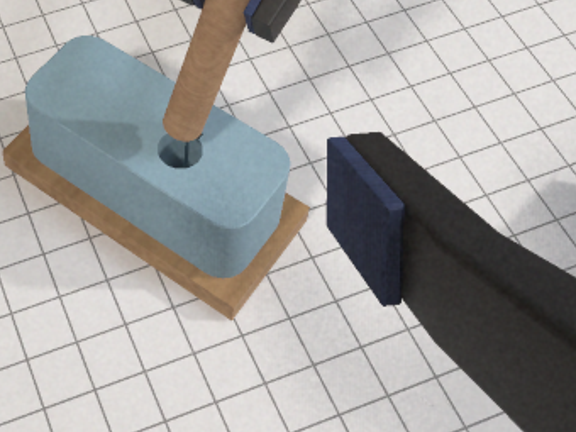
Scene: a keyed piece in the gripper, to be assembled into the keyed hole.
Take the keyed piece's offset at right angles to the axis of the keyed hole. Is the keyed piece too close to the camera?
No.
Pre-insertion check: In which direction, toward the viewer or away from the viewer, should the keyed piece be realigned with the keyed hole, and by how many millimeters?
Toward the viewer, 1 mm
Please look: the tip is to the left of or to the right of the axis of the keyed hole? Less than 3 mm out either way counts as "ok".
ok
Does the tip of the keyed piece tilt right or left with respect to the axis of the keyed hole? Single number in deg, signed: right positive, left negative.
-10
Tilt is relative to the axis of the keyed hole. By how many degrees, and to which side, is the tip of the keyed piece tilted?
10° to the left
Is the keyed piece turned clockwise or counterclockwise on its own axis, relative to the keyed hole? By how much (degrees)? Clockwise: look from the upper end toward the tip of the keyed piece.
5° counterclockwise
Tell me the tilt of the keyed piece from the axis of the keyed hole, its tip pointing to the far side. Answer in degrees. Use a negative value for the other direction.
-1
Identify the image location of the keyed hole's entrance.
(180, 149)
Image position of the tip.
(182, 124)
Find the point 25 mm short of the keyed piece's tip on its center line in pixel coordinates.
(202, 72)
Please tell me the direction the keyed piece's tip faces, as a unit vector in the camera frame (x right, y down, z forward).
[-0.15, 0.63, 0.76]
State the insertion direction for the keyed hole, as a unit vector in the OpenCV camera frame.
[0.04, 0.63, 0.77]
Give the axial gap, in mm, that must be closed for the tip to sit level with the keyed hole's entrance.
11 mm
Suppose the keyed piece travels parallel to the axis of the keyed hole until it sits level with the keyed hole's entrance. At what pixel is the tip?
(181, 146)
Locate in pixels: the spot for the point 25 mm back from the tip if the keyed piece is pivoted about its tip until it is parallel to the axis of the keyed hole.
(185, 72)
